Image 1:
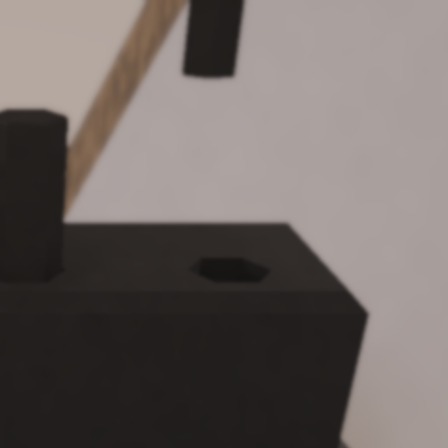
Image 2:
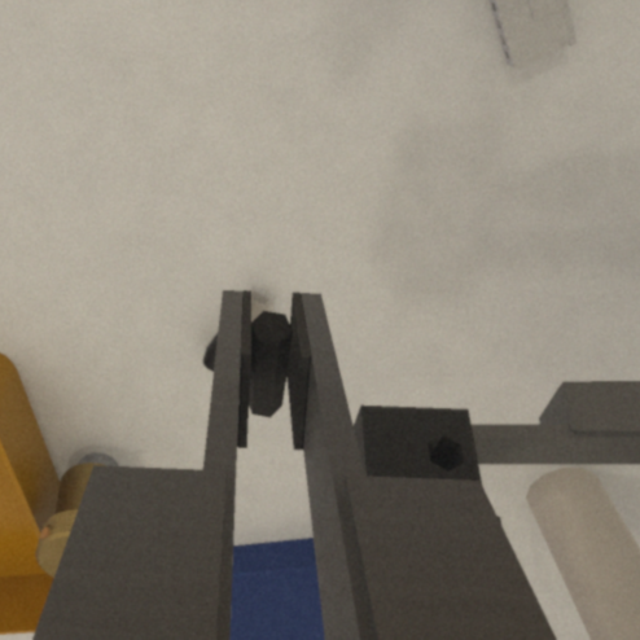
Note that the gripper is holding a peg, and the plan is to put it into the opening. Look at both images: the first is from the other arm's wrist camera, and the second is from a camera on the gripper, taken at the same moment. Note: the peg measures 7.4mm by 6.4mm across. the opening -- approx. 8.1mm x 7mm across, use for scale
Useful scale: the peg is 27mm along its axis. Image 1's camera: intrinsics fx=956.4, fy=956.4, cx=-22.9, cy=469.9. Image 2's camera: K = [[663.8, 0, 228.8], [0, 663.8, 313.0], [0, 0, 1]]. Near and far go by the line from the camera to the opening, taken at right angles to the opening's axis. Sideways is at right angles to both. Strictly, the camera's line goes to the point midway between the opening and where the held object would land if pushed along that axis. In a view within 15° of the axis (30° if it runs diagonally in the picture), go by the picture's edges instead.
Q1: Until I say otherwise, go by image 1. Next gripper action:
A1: Roll the peg 20 deg clockwise, as seen from its rear end. Shift the peg 4.9 mm right and 38.6 mm towards the camera. Then push it straight in.
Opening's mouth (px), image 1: [229, 270]
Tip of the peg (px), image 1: [207, 75]
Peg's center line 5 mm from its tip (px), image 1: [212, 30]
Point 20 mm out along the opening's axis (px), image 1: [262, 43]
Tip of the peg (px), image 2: [264, 402]
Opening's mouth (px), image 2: [445, 453]
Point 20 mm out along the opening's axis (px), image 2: [475, 409]
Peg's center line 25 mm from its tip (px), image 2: [270, 333]
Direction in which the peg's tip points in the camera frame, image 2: [0.00, 0.58, 0.82]
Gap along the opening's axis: 11.2 mm
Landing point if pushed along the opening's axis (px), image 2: [261, 426]
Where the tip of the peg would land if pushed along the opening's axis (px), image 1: [196, 167]
